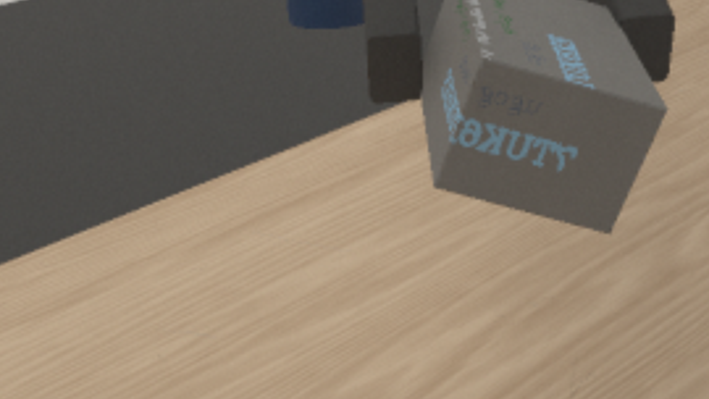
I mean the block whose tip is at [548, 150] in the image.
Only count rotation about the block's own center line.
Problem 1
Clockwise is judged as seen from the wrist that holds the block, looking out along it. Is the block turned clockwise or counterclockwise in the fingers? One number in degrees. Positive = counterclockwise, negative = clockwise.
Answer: 21

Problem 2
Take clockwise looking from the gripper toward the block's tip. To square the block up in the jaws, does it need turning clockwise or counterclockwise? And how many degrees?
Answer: clockwise, 21°

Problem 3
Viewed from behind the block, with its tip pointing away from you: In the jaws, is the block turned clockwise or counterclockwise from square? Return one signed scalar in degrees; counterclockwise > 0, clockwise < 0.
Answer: 21
